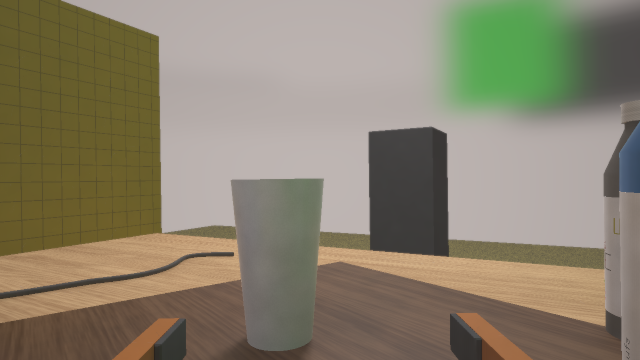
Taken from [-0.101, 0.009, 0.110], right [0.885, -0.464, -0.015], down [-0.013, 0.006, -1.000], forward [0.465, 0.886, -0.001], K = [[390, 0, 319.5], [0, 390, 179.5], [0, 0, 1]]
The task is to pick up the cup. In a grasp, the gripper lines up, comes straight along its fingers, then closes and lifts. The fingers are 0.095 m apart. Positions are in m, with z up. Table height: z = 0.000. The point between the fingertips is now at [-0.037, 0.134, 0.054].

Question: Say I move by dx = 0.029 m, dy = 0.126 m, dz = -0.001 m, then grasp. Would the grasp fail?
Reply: No

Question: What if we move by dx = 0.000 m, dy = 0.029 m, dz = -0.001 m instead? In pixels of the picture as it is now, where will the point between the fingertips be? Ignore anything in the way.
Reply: [287, 311]

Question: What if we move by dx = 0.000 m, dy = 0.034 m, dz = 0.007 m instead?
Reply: [282, 290]

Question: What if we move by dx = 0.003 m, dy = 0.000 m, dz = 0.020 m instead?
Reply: [323, 277]
